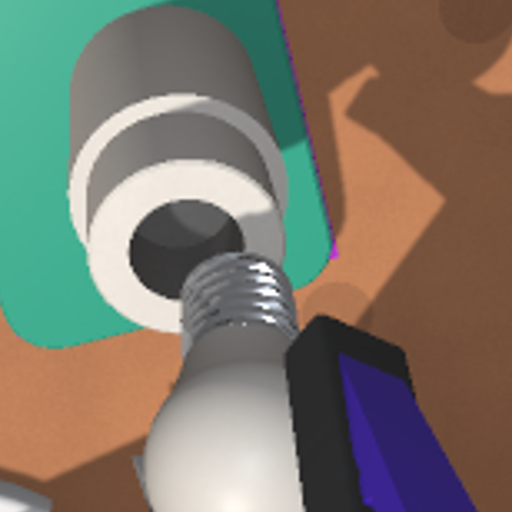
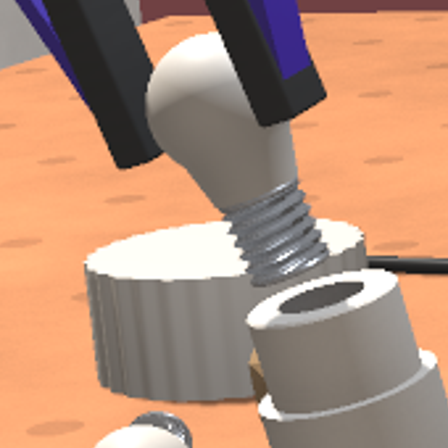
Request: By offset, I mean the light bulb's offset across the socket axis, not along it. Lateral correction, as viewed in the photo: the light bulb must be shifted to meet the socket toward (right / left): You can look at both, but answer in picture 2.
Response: Right
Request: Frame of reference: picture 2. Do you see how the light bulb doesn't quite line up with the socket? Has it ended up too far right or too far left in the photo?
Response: It's ended up too far left.
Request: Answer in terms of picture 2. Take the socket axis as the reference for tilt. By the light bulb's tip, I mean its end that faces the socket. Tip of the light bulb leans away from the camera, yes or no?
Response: No
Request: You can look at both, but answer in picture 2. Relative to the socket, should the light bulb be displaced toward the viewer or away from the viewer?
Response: Away from the viewer
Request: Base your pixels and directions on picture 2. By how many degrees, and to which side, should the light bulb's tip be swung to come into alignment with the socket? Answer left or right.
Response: 7 degrees, left
